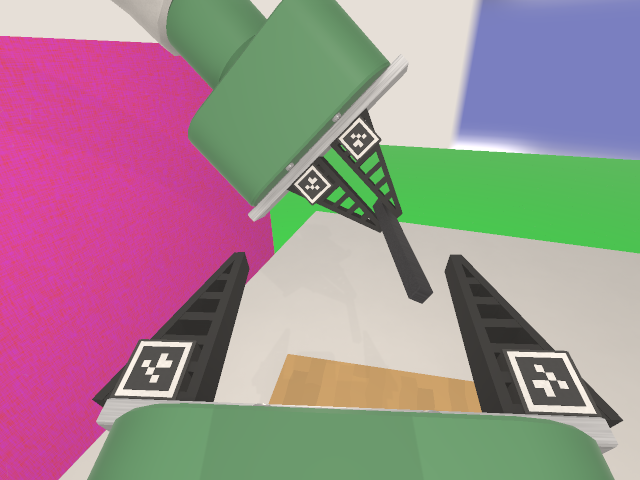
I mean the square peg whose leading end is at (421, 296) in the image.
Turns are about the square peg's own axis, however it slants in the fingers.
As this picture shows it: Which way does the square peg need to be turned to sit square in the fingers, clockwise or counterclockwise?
Clockwise
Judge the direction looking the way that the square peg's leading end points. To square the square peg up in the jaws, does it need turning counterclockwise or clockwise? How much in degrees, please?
16 degrees counterclockwise
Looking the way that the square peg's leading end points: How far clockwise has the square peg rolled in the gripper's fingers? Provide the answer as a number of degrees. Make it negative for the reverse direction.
16
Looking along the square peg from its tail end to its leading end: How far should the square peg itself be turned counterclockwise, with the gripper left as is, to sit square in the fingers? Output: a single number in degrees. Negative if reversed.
16
